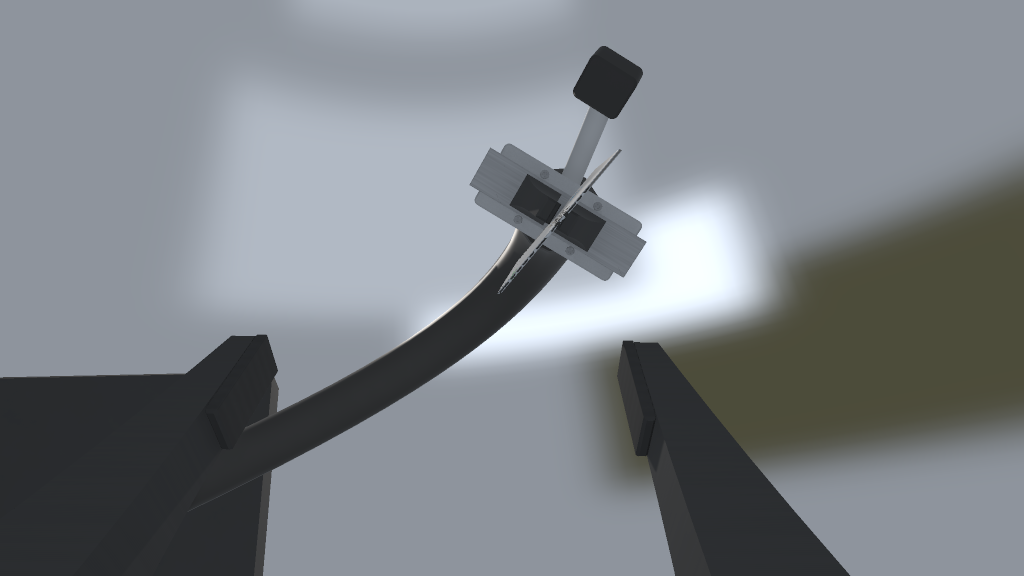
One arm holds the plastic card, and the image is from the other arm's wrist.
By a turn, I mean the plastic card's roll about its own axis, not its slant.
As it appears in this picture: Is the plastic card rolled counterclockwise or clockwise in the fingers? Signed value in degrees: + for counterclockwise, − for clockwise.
-9.2
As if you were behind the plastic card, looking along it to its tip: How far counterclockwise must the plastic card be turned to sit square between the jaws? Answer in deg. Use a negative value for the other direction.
-9.2
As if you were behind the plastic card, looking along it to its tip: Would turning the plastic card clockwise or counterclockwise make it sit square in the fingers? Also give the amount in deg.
9.2° clockwise
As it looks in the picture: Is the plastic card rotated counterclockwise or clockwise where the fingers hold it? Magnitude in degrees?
9.2° clockwise
